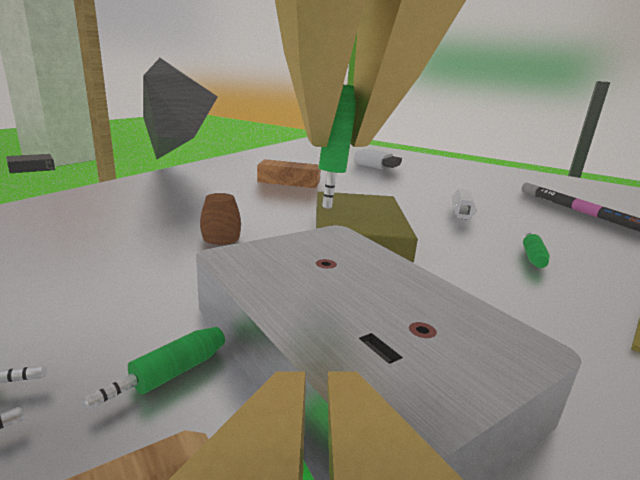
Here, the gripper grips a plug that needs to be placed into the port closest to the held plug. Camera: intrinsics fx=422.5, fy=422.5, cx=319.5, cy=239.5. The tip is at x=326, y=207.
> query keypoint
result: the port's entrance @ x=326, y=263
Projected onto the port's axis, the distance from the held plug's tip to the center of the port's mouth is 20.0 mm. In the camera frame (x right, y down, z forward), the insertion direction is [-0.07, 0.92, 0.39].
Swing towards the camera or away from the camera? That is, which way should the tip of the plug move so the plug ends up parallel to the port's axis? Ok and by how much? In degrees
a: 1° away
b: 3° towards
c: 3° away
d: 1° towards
c
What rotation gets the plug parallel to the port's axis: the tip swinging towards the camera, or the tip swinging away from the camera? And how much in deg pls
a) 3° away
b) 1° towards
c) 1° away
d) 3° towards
a
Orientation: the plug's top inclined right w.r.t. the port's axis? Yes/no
Yes
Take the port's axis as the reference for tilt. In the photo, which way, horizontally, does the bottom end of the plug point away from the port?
Left
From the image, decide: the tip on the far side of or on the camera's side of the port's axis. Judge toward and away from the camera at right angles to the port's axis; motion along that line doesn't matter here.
Far side
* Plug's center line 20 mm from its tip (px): x=334, y=152
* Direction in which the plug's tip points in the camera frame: [-0.13, 0.93, 0.35]
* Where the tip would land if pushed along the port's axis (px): x=323, y=256
